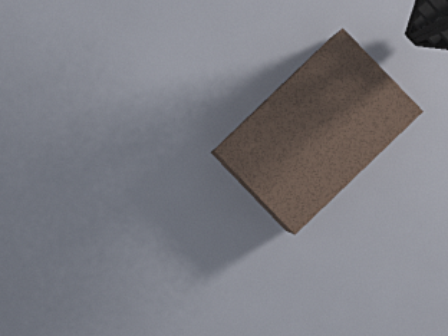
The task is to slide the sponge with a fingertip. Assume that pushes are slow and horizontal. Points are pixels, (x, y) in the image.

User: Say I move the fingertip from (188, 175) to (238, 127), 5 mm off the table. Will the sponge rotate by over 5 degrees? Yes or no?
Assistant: Yes
